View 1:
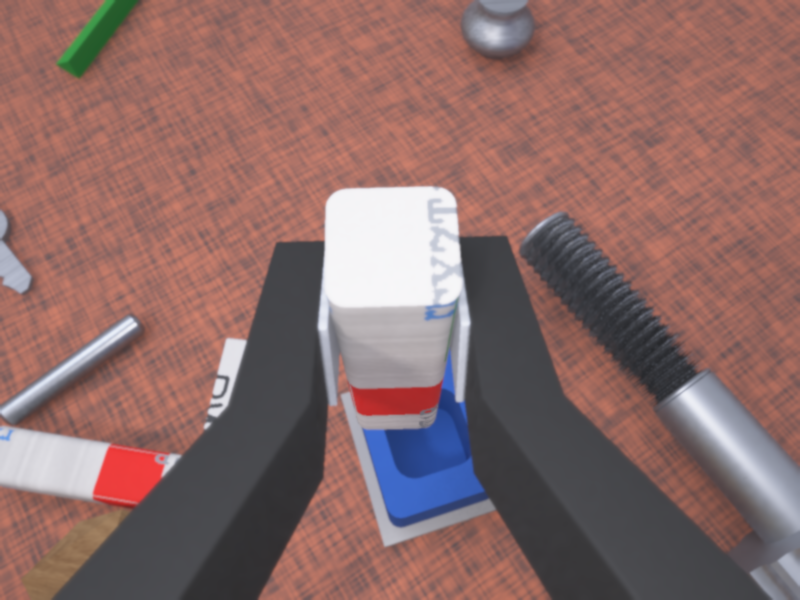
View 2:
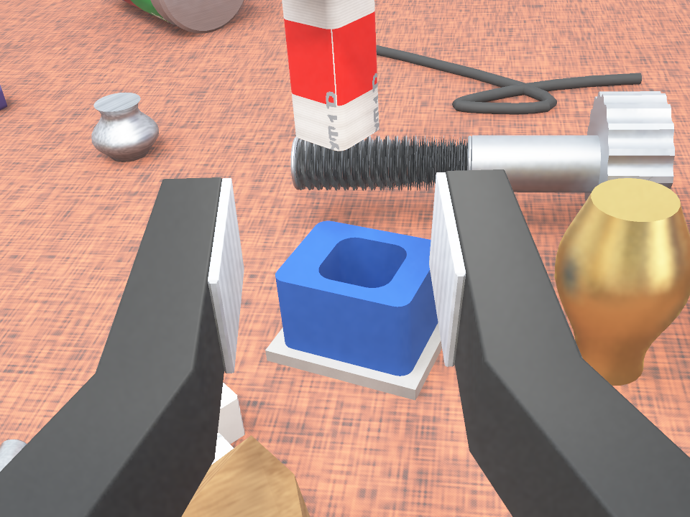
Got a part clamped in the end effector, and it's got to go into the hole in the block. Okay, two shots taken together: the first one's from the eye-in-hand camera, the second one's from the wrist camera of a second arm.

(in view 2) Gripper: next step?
Twist the part 16° anticlockwise, as seen from its rear end. Move the part 4 mm to the right and 7 mm further from the camera. Then push it straight in.
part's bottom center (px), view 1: (395, 390)
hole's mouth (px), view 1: (427, 432)
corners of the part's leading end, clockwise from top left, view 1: (356, 354), (432, 352), (436, 427), (356, 430)
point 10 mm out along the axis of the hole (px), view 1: (428, 422)
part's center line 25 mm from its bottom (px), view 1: (394, 348)
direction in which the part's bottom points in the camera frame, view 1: [0.00, 0.39, 0.92]
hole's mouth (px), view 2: (363, 261)
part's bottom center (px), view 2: (337, 132)
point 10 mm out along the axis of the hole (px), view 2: (361, 231)
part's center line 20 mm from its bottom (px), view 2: (332, 51)
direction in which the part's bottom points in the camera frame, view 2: [0.06, 0.81, 0.58]
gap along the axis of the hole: 44 mm
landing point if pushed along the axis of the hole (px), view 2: (348, 277)
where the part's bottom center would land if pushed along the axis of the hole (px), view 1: (396, 438)
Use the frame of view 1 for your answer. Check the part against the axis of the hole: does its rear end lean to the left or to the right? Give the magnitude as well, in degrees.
0°
